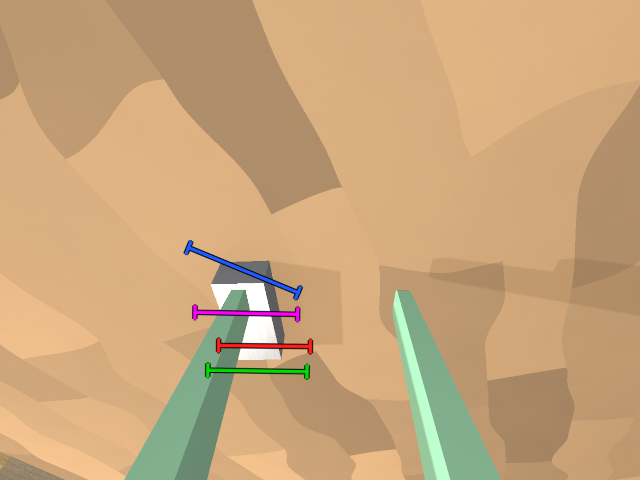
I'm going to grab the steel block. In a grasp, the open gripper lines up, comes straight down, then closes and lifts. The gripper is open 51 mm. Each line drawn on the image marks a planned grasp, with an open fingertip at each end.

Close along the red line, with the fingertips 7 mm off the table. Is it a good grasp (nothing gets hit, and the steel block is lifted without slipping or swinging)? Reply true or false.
true
